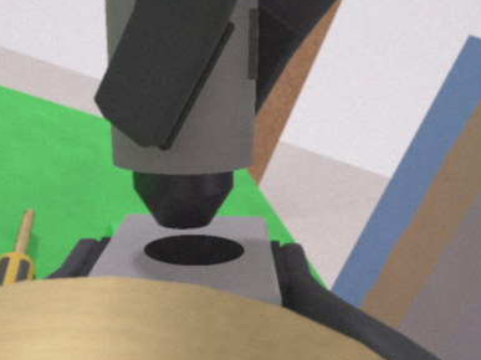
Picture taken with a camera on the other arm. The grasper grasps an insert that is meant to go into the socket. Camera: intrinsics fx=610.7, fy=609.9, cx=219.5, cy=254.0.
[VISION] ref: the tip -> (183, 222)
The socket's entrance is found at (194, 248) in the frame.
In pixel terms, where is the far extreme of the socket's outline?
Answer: (193, 234)

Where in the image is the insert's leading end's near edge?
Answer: (183, 229)

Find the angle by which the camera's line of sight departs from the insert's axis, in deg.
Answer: 75°

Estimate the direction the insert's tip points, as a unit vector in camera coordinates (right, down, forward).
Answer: [-0.01, 0.95, 0.31]

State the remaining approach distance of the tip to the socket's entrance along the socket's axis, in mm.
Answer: 5 mm

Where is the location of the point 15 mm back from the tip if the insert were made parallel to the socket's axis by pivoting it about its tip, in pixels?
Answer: (183, 149)

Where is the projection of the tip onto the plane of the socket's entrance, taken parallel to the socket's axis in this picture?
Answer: (183, 245)

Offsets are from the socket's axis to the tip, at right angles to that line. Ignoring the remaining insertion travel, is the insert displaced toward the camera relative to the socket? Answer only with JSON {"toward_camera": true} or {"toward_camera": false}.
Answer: {"toward_camera": false}

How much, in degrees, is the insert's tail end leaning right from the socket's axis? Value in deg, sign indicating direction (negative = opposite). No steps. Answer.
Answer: -1

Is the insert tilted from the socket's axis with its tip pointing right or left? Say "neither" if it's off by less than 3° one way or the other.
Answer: neither

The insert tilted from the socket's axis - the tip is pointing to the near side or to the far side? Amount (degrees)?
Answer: Near side, 1°

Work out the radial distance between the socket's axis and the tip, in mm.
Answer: 3 mm

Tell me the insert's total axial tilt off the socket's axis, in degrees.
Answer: 1°
